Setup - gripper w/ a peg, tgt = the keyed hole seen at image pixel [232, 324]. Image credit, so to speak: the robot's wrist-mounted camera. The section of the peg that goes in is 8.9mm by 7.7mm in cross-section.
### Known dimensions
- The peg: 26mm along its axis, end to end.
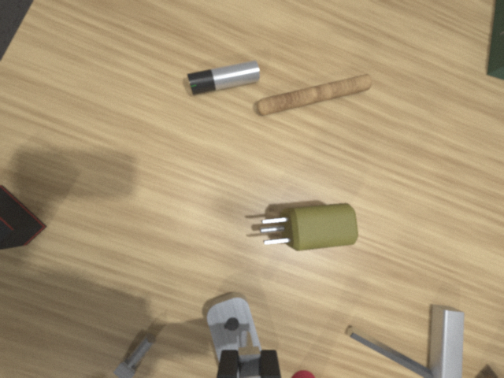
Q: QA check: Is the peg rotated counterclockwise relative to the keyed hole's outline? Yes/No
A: No
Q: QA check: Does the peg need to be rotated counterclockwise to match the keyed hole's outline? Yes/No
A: Yes
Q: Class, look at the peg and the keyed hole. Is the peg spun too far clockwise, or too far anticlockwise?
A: clockwise
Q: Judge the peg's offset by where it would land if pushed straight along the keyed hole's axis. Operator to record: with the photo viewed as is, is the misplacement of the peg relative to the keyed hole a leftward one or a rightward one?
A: Rightward
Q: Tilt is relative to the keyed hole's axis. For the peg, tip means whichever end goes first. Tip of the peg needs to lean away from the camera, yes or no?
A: Yes
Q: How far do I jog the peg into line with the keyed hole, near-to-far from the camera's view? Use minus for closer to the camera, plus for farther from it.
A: -3.8 mm
